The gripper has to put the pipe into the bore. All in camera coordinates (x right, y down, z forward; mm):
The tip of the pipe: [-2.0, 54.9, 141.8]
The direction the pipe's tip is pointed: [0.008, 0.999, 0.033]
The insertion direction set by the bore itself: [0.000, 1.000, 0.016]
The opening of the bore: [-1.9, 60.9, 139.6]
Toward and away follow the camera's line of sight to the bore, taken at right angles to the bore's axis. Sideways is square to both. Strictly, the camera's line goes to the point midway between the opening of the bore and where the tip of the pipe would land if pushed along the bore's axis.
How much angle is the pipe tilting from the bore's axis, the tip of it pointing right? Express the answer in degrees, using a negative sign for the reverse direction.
0

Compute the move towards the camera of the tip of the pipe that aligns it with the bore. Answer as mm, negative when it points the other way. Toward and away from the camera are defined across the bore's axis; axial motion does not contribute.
2.3

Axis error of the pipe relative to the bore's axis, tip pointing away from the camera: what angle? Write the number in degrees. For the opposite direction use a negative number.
1
